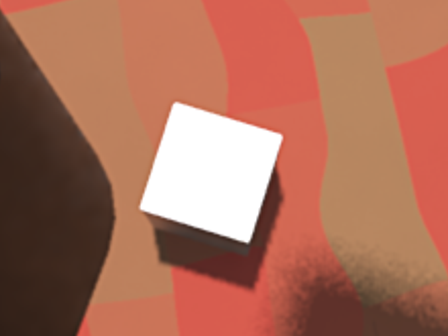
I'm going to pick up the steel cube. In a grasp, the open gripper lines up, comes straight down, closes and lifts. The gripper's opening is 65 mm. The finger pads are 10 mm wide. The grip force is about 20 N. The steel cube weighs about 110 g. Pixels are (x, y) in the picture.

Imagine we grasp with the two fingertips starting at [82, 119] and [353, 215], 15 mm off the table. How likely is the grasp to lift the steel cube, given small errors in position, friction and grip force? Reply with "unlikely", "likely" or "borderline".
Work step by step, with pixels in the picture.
Way in: clear.
The fingers overlap it by 9 mm from their tips.
Width at the pads: 24 mm
Once gripped, the pads press on it head-on.
Weight: about 110 g
Center of mass: [213, 184], 3 mm horizontally from the middle of where it's gripped
The pads can hold that.
Answer: likely
